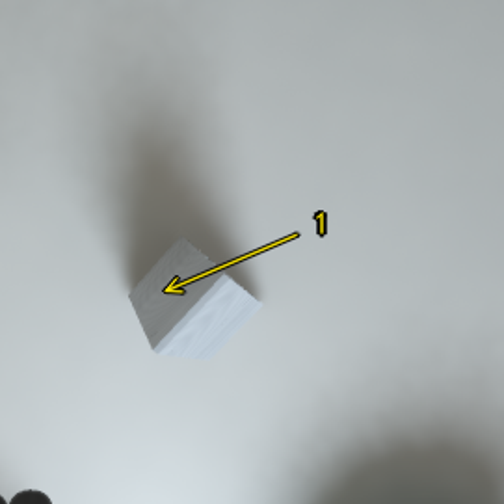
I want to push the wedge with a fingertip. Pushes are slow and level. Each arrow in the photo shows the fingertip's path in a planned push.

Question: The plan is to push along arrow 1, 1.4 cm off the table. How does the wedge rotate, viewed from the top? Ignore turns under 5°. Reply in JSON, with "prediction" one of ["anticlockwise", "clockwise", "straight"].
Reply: {"prediction": "anticlockwise"}
